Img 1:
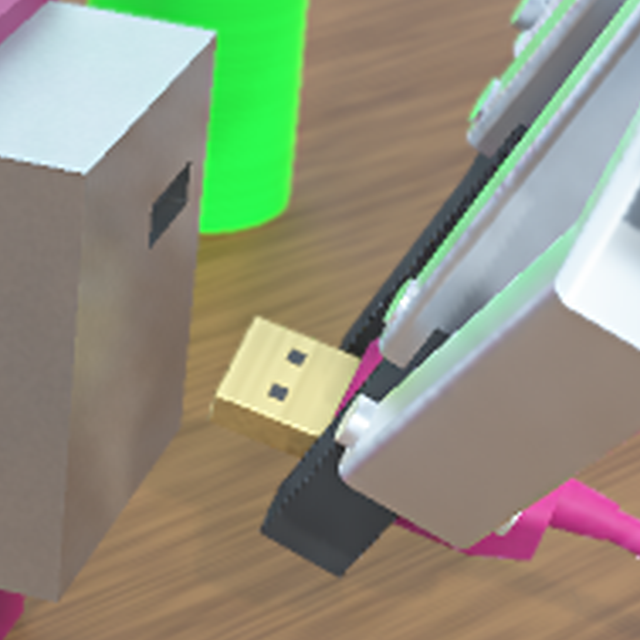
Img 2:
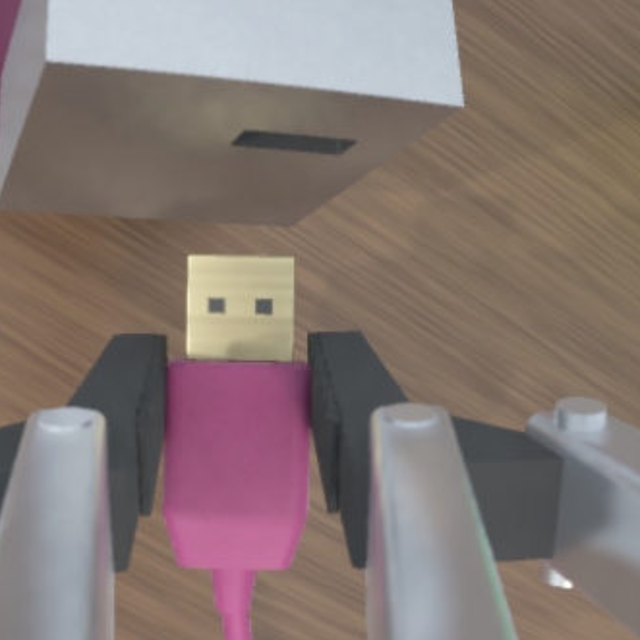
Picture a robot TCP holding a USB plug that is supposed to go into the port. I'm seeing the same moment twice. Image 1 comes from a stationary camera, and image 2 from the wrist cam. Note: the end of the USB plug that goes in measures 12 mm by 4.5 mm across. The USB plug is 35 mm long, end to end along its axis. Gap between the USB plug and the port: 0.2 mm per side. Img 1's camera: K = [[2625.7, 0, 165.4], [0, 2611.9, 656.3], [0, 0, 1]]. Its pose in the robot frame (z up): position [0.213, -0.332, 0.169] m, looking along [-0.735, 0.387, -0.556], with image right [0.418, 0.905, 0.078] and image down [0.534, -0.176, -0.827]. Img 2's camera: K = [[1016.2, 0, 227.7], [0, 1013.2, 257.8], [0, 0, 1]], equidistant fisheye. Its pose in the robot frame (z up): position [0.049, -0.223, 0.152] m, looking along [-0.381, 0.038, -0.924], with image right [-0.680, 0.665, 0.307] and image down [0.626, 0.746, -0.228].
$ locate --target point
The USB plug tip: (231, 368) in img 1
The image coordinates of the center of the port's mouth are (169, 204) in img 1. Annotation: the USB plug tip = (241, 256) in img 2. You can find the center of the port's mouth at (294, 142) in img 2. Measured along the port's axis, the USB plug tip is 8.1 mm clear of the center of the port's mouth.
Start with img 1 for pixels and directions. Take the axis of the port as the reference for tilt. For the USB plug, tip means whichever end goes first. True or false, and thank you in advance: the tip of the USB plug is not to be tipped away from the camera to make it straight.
False

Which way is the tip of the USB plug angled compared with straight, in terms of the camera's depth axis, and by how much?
Toward the camera, 6°

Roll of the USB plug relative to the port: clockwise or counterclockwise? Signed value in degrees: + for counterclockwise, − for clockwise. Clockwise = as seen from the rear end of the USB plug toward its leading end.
19

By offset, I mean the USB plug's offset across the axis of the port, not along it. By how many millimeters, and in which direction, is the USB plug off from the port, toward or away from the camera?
6.8 mm away from the camera

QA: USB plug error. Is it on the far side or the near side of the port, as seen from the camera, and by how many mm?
Far side, 6.8 mm

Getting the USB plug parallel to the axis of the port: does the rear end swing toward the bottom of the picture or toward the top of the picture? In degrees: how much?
Up, 10°
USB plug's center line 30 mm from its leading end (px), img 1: (505, 480)
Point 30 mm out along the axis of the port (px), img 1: (464, 265)
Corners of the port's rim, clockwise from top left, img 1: (190, 159), (186, 204), (148, 250), (152, 205)
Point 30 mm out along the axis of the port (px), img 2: (306, 439)
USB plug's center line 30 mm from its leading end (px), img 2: (235, 515)
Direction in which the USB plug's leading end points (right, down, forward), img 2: [0.02, -1.00, 0.04]
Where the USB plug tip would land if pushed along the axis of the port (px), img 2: (239, 188)
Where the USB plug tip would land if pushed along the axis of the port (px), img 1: (156, 351)
